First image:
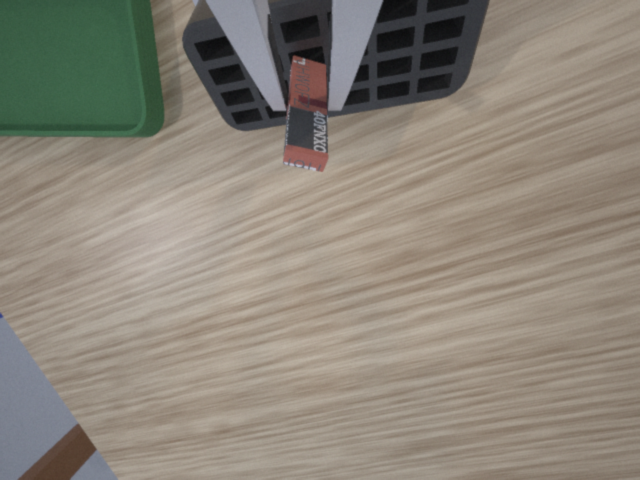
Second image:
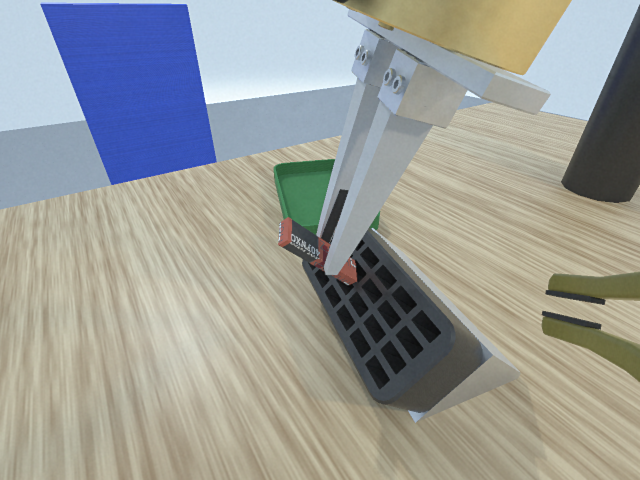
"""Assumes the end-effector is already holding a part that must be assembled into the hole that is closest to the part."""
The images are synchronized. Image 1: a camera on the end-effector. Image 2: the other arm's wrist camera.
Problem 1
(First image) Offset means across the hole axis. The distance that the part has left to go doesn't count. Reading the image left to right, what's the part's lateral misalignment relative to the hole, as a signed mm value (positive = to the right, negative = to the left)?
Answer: +0.7 mm
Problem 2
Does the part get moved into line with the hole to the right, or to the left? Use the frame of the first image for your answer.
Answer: left
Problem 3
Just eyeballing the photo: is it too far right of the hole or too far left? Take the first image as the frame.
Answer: It's too far right.
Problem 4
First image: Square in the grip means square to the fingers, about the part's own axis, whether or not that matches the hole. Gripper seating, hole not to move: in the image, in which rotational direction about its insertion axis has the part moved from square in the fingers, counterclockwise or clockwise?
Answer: Clockwise
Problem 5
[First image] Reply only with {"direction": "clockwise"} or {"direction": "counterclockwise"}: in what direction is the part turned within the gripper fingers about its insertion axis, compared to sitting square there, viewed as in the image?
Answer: {"direction": "clockwise"}
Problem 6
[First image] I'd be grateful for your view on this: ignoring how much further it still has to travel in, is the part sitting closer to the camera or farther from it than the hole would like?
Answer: farther
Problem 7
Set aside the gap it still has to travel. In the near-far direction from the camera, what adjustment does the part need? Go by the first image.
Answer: Move it nearer the camera.
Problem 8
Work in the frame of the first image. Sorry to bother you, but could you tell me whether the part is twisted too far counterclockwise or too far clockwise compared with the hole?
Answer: Clockwise
